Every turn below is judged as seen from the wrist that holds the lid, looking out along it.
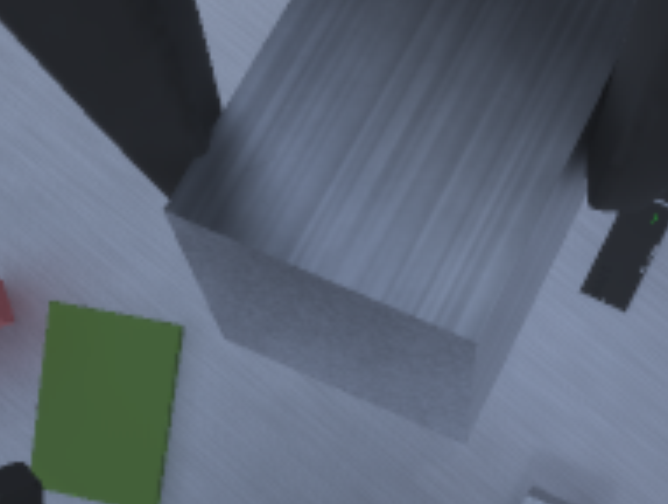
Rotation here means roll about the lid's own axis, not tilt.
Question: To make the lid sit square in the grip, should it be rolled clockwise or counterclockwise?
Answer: counterclockwise
